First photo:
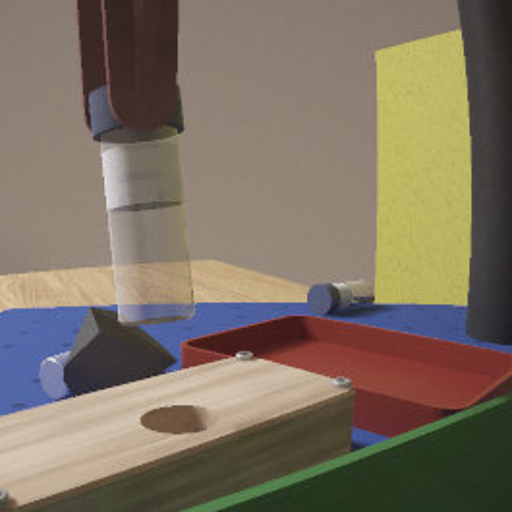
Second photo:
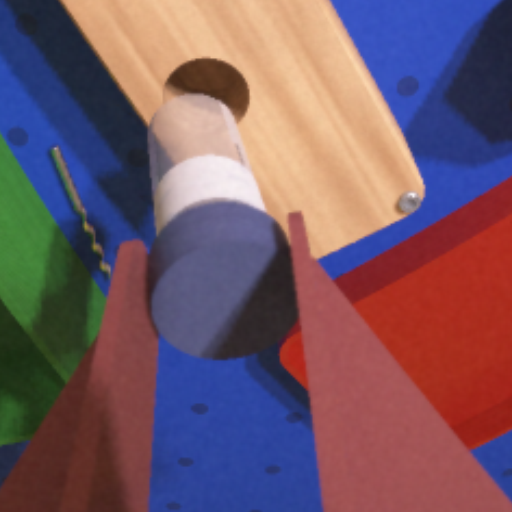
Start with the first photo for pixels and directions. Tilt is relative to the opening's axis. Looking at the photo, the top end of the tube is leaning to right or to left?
left

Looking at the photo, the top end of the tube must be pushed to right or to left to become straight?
right

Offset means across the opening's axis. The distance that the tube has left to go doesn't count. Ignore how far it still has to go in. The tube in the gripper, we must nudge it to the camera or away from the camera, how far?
Away from the camera, 3.2 mm.

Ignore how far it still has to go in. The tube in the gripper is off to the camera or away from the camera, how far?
To the camera, 3.2 mm.

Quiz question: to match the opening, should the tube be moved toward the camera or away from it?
Away from it

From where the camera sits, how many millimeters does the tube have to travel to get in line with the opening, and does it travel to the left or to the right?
4.9 mm, to the right

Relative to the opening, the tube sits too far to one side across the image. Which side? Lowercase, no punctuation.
left

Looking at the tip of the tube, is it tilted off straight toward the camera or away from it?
Toward
